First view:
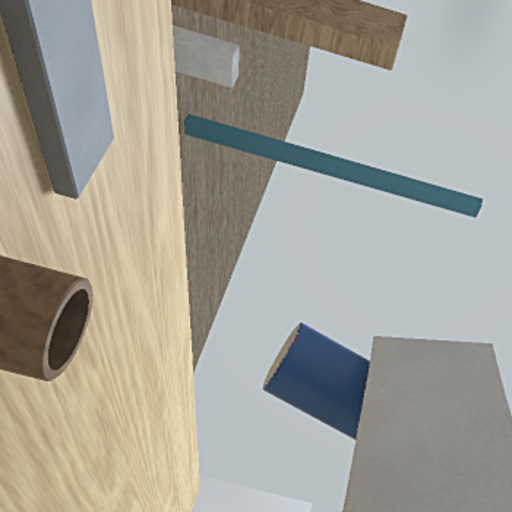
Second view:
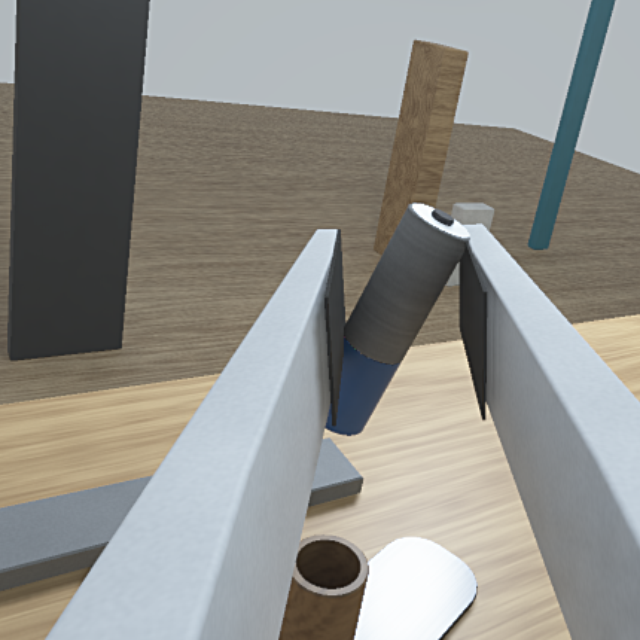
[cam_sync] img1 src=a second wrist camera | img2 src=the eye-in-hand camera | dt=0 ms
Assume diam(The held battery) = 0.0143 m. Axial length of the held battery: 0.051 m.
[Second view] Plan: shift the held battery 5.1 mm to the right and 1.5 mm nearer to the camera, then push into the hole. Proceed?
No. Tilt the held battery's rear end 16° to the left, pivoting on its tip. Then make that move, and guide it straight in.
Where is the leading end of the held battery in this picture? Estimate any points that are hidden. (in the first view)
(280, 354)
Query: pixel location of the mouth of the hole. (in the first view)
(69, 329)
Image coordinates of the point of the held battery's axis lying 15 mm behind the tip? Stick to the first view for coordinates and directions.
(349, 392)
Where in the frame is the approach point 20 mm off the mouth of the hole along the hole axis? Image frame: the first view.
(176, 357)
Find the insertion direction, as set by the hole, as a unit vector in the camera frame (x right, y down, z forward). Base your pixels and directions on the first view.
[-0.96, -0.27, -0.09]
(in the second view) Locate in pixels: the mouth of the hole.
(328, 563)
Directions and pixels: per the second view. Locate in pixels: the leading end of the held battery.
(334, 414)
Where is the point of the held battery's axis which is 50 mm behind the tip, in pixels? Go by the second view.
(441, 220)
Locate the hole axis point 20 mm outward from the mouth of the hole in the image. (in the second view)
(342, 492)
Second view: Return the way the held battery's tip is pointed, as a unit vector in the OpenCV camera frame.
[-0.45, 0.85, 0.28]
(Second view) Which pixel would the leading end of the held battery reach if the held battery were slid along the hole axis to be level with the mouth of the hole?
(307, 554)
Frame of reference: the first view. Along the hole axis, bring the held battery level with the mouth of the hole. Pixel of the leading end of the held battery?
(77, 301)
